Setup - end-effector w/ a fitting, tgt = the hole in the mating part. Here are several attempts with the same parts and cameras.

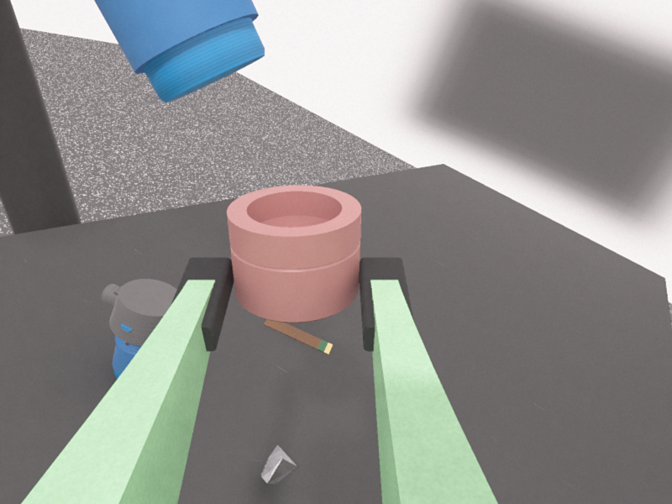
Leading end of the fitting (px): (215, 79)
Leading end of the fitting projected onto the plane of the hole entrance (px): (230, 222)
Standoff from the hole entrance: 32.0 mm

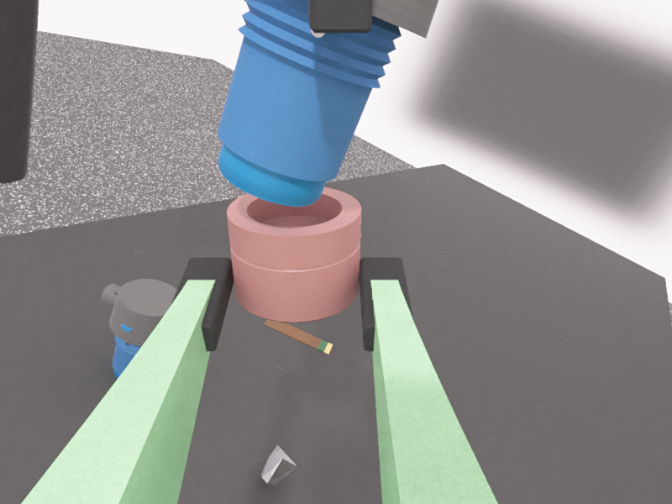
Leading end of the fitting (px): (269, 181)
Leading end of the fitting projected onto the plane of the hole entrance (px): (272, 224)
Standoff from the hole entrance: 10.6 mm

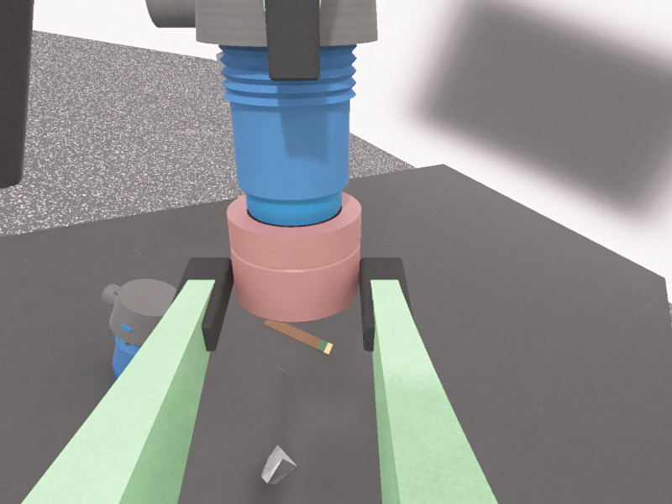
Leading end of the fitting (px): (294, 207)
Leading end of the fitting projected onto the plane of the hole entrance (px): (294, 207)
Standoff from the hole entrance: 0.1 mm

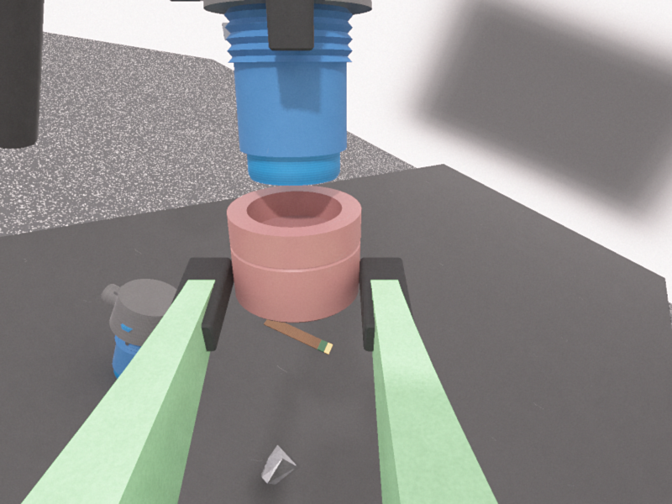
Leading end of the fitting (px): (294, 176)
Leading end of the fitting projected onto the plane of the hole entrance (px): (295, 196)
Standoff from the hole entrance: 5.8 mm

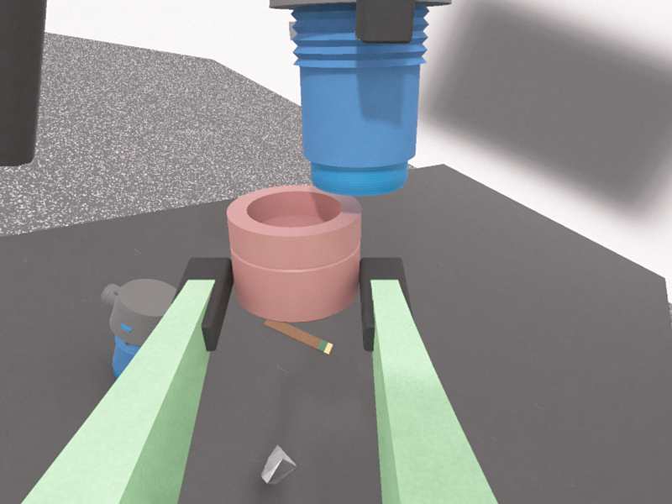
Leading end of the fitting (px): (359, 181)
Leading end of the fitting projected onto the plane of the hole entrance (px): (358, 206)
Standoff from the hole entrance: 6.5 mm

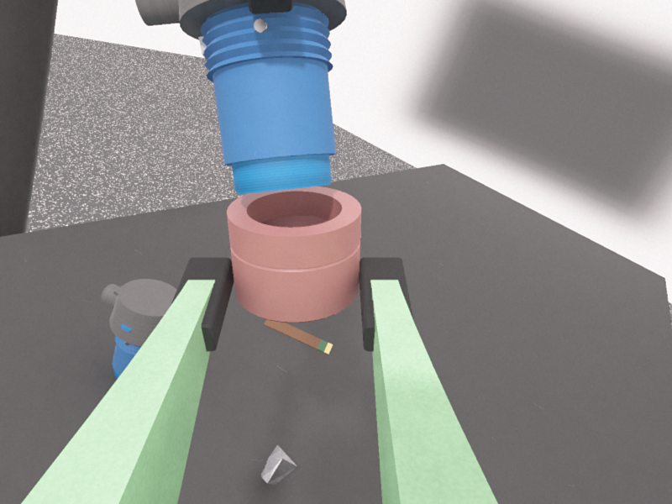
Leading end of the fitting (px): (284, 189)
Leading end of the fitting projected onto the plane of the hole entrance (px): (285, 208)
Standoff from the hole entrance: 5.2 mm

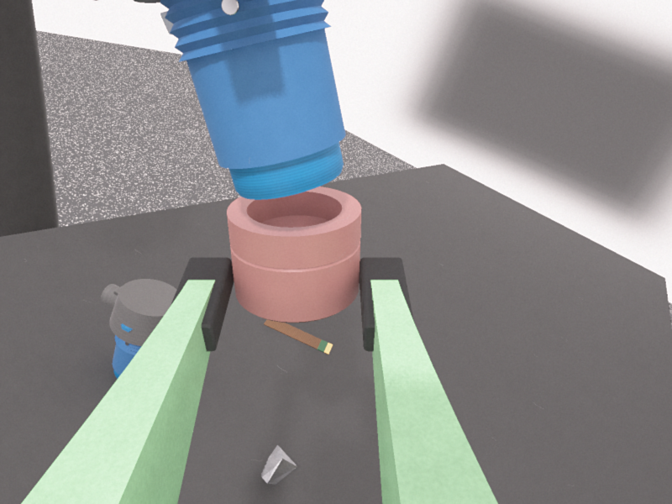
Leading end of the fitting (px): (290, 180)
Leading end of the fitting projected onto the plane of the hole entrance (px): (292, 230)
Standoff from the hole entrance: 12.0 mm

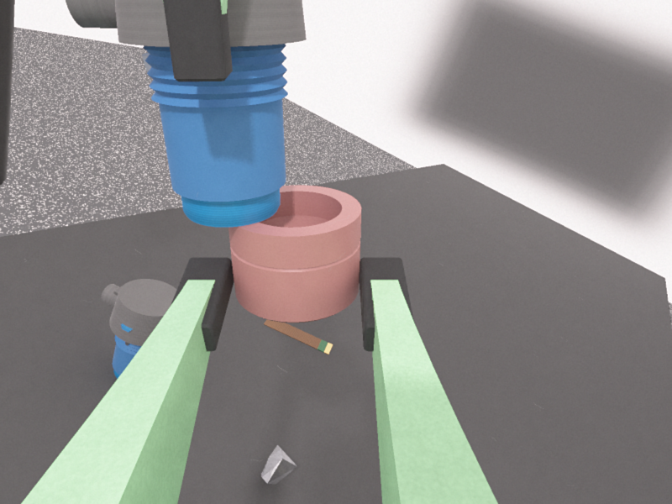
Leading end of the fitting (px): (232, 208)
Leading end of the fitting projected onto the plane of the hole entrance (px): (233, 209)
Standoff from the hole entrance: 0.1 mm
